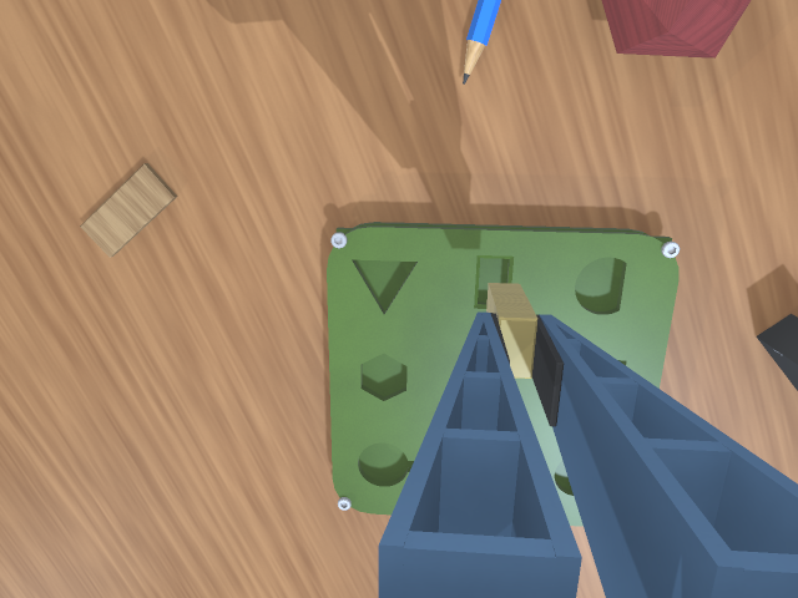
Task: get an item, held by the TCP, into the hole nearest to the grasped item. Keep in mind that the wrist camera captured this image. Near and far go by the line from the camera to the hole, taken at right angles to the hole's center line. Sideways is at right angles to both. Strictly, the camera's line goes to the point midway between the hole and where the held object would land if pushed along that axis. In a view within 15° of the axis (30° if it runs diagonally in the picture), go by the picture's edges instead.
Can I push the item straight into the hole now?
Yes. It's lined up and straight, so push it straight in.

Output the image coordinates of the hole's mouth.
(493, 282)

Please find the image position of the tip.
(502, 308)

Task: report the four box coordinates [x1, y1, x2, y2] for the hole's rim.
[477, 258, 510, 306]

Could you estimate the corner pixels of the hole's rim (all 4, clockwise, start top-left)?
(480, 258), (510, 259), (506, 306), (477, 305)

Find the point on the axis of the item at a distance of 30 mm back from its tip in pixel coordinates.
(513, 341)

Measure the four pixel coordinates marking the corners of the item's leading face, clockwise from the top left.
(489, 284), (517, 284), (513, 332), (486, 331)

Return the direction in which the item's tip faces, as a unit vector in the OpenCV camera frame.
[0.07, -0.31, 0.95]

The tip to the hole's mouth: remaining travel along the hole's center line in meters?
0.0311 m

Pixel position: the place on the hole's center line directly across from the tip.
(502, 308)

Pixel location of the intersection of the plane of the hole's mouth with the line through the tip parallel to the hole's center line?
(493, 283)

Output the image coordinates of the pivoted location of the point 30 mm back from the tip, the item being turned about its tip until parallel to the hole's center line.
(513, 341)
